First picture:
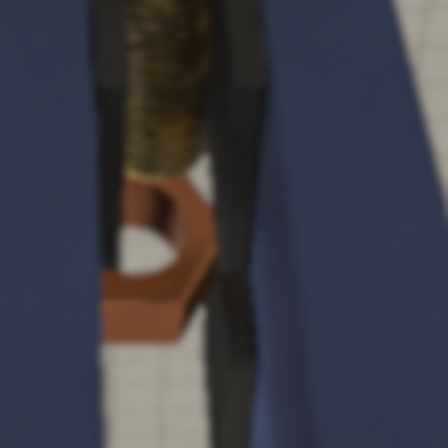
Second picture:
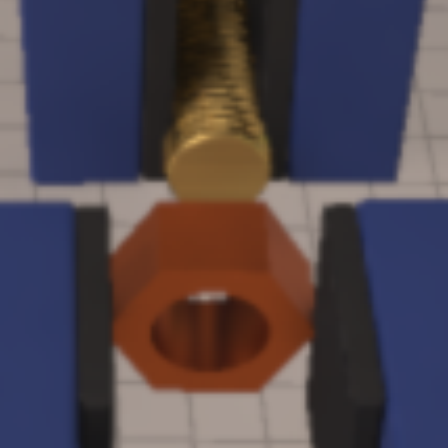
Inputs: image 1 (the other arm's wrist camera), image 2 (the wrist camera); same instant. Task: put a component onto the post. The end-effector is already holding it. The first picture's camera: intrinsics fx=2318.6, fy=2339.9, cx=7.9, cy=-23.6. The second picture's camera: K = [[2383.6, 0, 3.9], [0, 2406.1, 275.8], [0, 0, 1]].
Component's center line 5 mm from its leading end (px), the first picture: (129, 261)
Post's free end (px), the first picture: (156, 142)
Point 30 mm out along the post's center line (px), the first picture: (140, 386)
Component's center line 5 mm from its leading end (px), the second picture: (209, 313)
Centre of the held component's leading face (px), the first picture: (133, 226)
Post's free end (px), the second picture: (218, 175)
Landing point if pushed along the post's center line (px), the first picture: (138, 142)
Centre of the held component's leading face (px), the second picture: (207, 260)
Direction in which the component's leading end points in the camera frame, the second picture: [0.03, -0.74, 0.67]
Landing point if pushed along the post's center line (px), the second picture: (200, 175)
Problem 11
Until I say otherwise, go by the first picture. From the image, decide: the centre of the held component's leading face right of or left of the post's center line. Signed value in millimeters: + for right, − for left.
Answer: -1.3
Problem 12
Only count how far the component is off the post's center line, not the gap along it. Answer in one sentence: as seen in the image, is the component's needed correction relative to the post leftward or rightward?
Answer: Its needed correction is rightward.
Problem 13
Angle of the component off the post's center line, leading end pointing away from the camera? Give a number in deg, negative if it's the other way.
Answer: -7
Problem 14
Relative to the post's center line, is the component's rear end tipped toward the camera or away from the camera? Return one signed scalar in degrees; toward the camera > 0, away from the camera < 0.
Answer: -7
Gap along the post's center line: 9.6 mm
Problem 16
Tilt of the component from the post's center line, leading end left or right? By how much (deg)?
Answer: Right, 1°
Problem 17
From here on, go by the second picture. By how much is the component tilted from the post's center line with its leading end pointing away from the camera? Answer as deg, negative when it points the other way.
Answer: -7
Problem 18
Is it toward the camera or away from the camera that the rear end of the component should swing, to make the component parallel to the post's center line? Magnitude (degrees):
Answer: Toward, 7°
